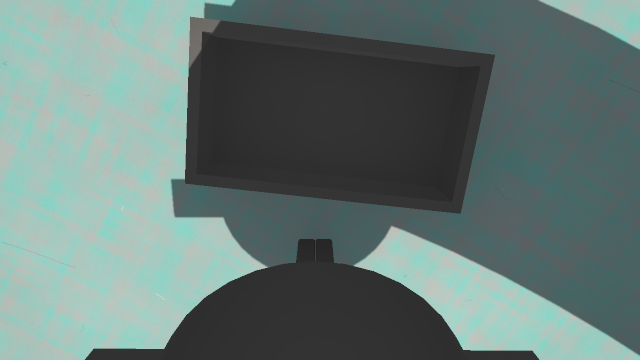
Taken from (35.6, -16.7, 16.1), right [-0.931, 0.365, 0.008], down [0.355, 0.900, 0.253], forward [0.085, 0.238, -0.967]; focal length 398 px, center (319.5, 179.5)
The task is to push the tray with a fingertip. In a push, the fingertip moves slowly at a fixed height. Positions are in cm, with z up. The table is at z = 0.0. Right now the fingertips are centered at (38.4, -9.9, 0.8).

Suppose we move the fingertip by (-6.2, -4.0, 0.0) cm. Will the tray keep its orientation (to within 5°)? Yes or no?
No

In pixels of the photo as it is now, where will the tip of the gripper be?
(426, 111)

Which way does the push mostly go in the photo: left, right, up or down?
up
